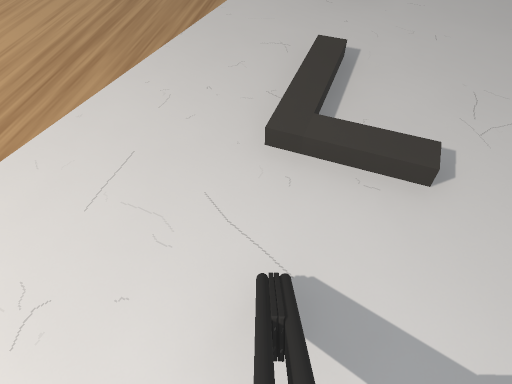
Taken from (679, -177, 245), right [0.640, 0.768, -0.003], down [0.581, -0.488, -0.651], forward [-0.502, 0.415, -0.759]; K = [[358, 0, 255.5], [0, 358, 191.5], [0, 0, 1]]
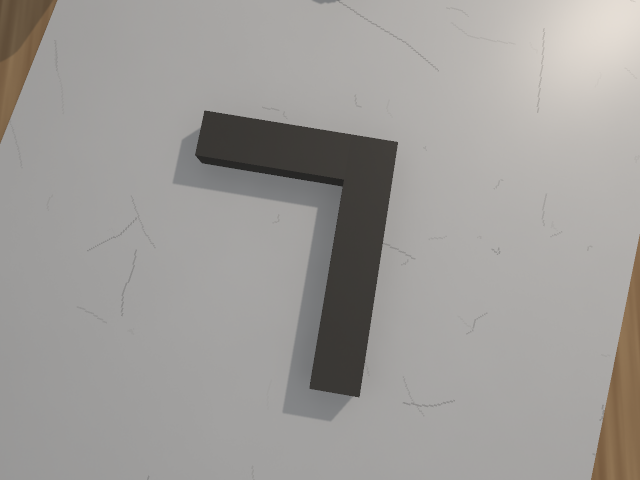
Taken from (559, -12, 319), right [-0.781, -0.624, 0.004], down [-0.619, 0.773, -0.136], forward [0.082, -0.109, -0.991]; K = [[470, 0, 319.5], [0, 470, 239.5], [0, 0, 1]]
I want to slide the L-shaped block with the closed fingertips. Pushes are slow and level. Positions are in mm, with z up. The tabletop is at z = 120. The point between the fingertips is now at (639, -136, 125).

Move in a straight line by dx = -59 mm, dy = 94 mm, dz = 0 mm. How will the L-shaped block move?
It slides along with almost no turn.

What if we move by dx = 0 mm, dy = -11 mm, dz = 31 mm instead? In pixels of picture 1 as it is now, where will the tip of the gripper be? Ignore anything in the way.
(248, 265)
